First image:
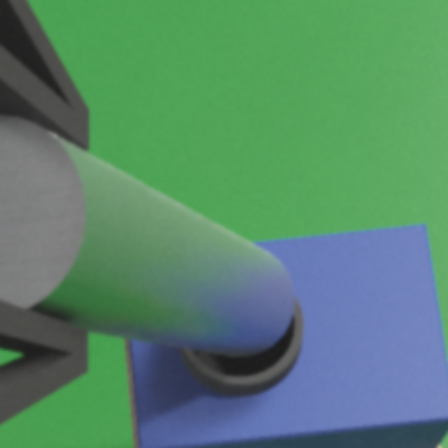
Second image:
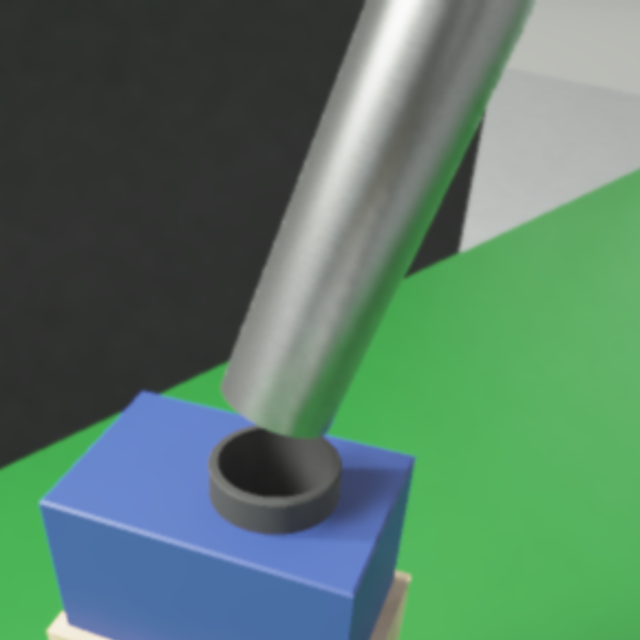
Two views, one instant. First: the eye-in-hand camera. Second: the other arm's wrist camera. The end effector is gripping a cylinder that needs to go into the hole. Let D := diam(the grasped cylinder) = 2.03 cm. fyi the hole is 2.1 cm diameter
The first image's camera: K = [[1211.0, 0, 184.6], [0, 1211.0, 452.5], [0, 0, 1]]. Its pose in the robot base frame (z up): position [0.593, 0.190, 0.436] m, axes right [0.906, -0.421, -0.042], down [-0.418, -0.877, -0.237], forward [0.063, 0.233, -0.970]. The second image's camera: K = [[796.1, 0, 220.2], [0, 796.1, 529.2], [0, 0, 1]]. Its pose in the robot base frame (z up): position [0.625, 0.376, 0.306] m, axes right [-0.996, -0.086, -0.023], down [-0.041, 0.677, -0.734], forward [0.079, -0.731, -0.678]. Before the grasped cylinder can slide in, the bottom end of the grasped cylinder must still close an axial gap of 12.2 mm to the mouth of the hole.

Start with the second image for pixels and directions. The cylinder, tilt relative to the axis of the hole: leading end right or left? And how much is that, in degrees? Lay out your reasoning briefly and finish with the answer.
Leading end at [276, 404]
50 mm back along its center line: [410, 94]
If it were straight, that would be at [285, 79]
The difference has a component of 129.1 px right
At about 7.58 px/mm, that's 129.1 / 7.58 = 17.0 mm
Its rear end leans asin(17.0 / 50) = 20° that way, so its leading end points left
=> Left, 20 degrees

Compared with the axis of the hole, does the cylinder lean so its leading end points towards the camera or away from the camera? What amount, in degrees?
Towards, 8 degrees
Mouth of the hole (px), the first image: [240, 324]
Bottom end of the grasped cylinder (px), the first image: [240, 301]
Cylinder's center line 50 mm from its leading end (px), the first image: [153, 271]
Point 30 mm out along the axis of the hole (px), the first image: [240, 263]
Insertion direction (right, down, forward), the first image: [0.04, 0.24, 0.97]
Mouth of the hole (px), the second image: [274, 460]
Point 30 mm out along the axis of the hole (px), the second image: [279, 309]
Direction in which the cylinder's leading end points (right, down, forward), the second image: [-0.33, 0.76, 0.56]
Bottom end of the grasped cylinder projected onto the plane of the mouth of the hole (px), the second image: [274, 461]
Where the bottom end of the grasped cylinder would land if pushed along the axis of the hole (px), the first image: [239, 324]

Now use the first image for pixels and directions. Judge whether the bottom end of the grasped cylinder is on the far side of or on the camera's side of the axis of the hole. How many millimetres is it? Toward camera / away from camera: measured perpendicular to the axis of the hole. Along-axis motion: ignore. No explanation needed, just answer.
Far side, 0.1 mm

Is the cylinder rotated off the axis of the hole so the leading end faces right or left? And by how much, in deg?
Right, 14 degrees

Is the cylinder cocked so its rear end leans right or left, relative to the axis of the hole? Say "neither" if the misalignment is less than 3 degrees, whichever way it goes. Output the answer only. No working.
Left
